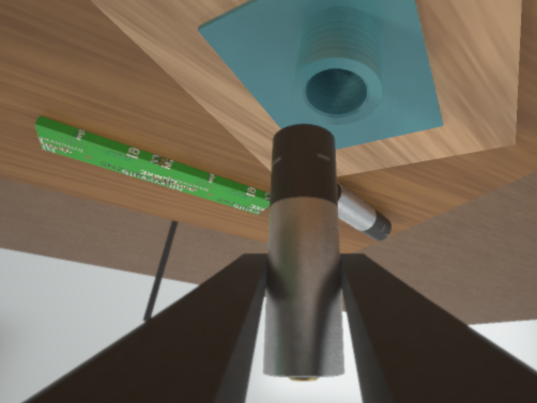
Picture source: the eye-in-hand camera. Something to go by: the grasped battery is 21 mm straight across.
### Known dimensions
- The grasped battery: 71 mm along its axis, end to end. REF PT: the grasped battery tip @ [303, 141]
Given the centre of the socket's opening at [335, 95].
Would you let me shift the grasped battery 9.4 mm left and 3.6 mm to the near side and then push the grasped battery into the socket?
Not yet. That move goes the wrong way. Tilt the grasped battery's tail end 6° left and 4° to the near side, pivoting on its tip. Shift the grasped battery 9.4 mm right and 3.6 mm to the near side. Then push it straight in.
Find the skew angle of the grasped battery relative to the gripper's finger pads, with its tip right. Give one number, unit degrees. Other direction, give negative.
0
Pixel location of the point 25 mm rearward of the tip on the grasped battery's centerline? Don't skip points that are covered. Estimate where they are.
[303, 211]
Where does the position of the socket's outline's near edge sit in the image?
[339, 70]
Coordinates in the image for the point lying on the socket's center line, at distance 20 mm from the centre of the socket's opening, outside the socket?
[332, 141]
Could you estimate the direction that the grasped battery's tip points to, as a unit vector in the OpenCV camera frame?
[0.00, -0.93, 0.38]
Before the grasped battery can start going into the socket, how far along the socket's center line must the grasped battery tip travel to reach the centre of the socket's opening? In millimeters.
18.3 mm
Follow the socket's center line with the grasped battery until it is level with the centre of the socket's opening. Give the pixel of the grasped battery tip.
[308, 100]
